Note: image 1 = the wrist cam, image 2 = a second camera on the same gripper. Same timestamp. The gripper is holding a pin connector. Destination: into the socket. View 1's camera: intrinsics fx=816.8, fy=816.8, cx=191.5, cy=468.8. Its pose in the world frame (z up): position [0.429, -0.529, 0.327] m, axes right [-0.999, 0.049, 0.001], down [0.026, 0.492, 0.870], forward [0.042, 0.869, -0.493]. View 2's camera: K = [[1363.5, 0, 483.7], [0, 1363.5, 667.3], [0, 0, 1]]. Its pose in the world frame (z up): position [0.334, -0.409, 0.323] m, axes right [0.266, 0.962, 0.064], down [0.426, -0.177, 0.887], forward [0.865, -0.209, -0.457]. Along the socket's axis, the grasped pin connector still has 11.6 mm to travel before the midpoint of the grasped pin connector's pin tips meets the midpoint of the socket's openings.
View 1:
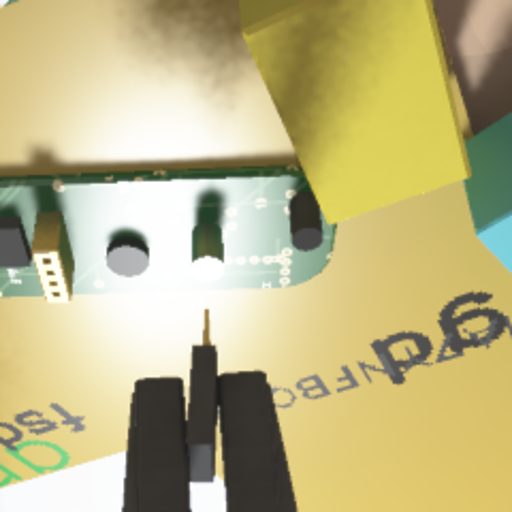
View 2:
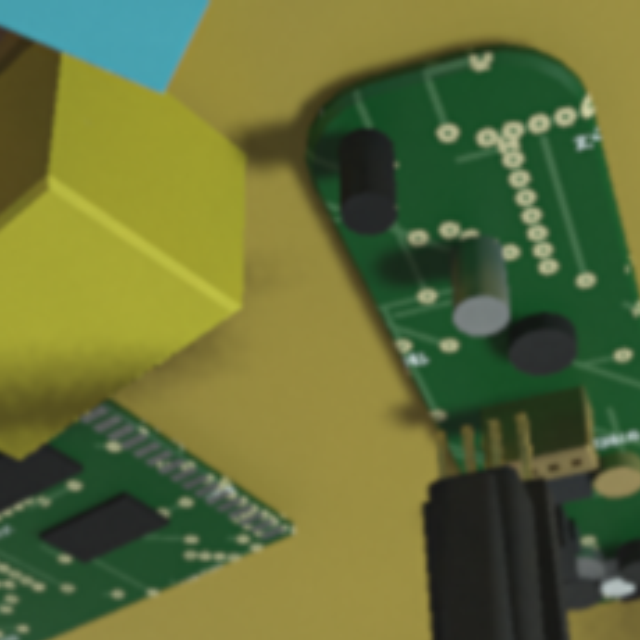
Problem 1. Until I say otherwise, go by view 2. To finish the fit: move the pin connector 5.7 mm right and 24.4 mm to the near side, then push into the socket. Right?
No. That move goes the wrong way. Tilt the pin connector's back end 3 degrees to the near side, pivoting on its tip. Shift the pin connector 5.7 mm right and 24.4 mm to the far side. Then guide it straight in.
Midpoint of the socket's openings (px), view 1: [51, 278]
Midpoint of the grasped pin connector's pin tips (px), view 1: [207, 326]
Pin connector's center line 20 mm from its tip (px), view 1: [202, 438]
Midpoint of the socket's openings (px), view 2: [541, 470]
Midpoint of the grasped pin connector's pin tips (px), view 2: [480, 425]
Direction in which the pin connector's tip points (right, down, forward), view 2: [-0.08, -0.91, 0.41]
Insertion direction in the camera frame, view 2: [-0.06, -0.89, 0.46]
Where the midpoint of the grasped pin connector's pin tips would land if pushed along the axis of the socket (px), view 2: [472, 326]
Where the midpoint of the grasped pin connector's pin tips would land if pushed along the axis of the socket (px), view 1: [207, 269]

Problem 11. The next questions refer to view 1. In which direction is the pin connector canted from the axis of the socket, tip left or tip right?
Right

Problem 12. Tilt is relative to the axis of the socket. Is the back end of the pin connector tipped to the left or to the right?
left
